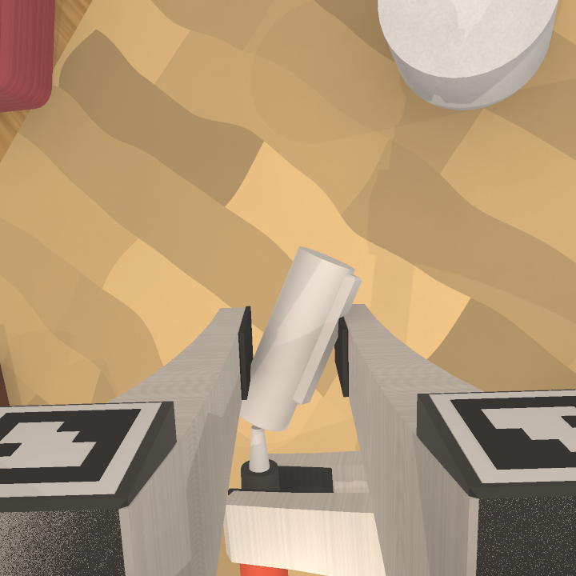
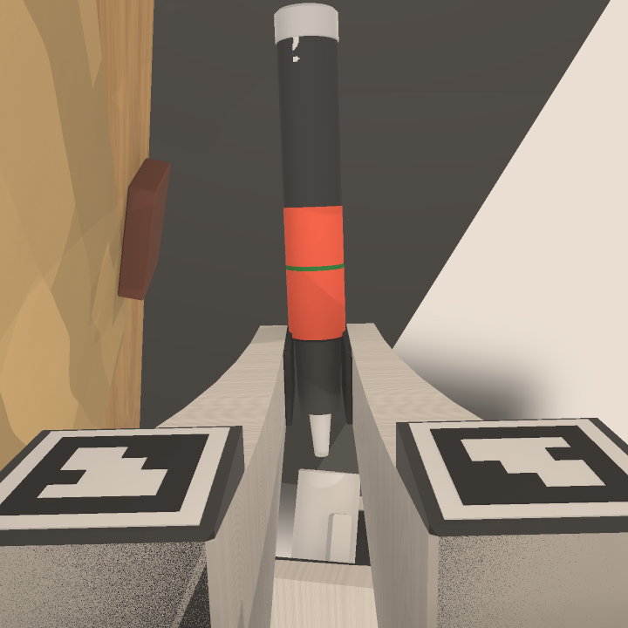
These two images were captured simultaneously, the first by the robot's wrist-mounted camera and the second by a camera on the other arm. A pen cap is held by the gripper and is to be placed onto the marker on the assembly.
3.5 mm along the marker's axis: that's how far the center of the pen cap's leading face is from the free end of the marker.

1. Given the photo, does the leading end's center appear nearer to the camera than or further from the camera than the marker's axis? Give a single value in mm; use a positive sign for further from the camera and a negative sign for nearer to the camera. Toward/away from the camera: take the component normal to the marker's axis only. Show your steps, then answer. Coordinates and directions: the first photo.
The first photo: leading end at (260, 416), marker at (257, 426)
The second photo: leading end at (329, 471), marker at (321, 454)
Let g be the gap along the axis, d the offset away from the first photo's camera, and s the offset to the right in the first photo
s ≈ 0.8 mm
In the first photo it looks 2.3 mm out along the axis: 0.91 g + 0.42 d = 2.3
In the second photo it looks 1.7 mm across the axis (right is positive): -0.96 d - 0.28 s = 1.7
Solving: g = 3.5 mm, d = -2.0 mm
So: -2.0
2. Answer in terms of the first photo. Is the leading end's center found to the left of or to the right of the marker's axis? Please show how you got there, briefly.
Leading end at (260, 416), marker at (257, 426)
Gap along the axis ≈ 3.5 mm
Pushed straight on, it lands at (261, 430)
Its miss has a component of 3.6 px to the right
Scale that way ≈ 4.25 px/mm
Offset = 3.6 / 4.25 = 0.8 mm
So: Right
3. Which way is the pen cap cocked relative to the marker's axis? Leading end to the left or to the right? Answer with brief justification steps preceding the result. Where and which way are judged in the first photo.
Leading end at (260, 416)
30 mm back along its center line: (309, 299)
If it were straight, that would be at (255, 290)
The difference has a component of 54.4 px to the right
At about 4.47 px/mm, that's 54.4 / 4.47 = 12.2 mm
Its tail end leans asin(12.2 / 30) = 24° that way, so its leading end points to the left
So: Left
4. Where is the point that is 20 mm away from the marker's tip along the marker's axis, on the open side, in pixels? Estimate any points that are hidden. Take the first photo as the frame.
(253, 346)
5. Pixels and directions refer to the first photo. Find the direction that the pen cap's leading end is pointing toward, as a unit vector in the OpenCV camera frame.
[-0.38, 0.91, 0.16]
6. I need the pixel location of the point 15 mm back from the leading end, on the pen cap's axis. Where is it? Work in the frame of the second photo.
(324, 544)
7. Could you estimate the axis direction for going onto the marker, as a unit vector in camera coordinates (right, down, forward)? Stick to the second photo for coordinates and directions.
[-0.04, -0.98, -0.17]
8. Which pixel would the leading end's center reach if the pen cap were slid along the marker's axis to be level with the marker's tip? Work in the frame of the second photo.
(329, 456)
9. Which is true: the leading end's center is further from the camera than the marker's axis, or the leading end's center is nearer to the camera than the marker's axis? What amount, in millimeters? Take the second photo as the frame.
Nearer, 1.4 mm
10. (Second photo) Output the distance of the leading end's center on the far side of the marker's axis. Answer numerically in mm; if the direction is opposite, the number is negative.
-1.4
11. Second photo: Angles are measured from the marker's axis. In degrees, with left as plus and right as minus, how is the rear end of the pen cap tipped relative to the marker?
+7°
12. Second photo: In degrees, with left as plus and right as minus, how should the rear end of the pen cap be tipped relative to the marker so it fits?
-7°
